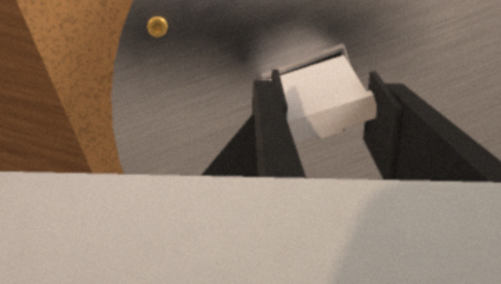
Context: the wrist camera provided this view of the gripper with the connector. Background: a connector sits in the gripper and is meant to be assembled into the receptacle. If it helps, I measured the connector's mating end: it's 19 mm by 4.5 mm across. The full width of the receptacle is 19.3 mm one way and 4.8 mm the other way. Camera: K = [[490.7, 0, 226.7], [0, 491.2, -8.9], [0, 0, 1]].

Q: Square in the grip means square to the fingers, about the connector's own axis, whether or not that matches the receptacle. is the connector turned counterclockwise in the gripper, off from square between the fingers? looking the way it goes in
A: yes

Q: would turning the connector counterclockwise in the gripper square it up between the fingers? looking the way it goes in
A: no

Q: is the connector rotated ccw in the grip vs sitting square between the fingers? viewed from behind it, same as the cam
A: yes

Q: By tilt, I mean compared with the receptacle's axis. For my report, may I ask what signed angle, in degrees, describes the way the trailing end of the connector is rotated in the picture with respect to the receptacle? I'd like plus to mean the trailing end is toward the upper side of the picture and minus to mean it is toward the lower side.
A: -5°

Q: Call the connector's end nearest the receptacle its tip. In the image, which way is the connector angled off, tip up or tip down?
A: Tip up

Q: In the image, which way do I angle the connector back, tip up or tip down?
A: Tip down

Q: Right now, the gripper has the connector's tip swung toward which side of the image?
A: Right

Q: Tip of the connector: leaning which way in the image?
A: Right
